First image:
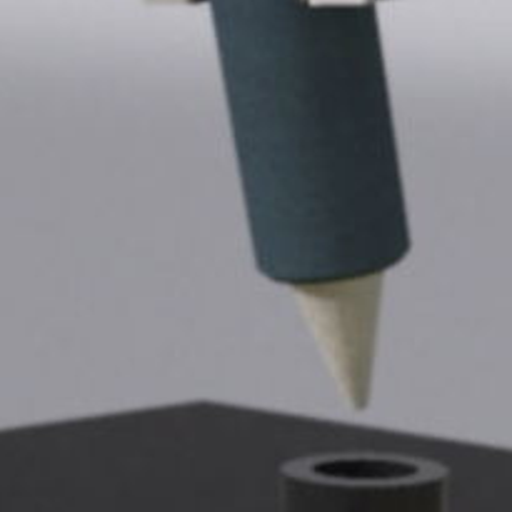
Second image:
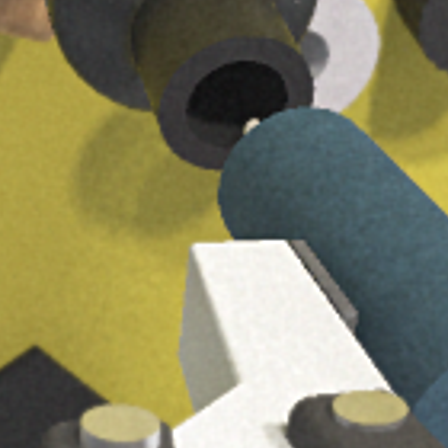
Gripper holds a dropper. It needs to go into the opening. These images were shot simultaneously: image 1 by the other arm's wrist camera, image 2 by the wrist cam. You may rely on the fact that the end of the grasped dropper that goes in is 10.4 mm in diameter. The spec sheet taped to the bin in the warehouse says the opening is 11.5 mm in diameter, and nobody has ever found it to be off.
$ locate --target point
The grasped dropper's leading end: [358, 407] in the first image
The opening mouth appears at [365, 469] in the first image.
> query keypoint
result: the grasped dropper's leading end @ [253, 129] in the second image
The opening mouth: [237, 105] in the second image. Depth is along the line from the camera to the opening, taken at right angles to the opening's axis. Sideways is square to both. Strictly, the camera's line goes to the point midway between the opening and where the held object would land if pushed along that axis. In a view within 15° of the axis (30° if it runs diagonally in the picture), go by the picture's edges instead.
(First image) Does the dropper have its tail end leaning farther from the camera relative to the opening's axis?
no
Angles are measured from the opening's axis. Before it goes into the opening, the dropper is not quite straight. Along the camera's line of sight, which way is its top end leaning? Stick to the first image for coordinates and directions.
Toward the camera
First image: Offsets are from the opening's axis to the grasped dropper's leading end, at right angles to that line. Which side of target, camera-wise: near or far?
Near.
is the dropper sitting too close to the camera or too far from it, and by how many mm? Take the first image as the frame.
too close to the camera, 1 mm
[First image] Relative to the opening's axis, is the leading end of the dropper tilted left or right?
right
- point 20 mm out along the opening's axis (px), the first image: [370, 284]
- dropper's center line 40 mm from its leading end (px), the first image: [298, 30]
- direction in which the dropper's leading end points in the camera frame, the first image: [0.10, 0.94, 0.31]
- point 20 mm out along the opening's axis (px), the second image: [283, 210]
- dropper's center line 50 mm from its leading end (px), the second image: [415, 329]
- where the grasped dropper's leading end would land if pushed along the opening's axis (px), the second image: [238, 95]
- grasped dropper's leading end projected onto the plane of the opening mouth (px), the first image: [357, 470]
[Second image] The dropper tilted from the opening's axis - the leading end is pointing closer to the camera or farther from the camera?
farther
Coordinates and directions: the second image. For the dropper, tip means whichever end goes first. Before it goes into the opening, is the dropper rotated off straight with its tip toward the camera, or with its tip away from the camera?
It's rotated with its tip away from the camera.
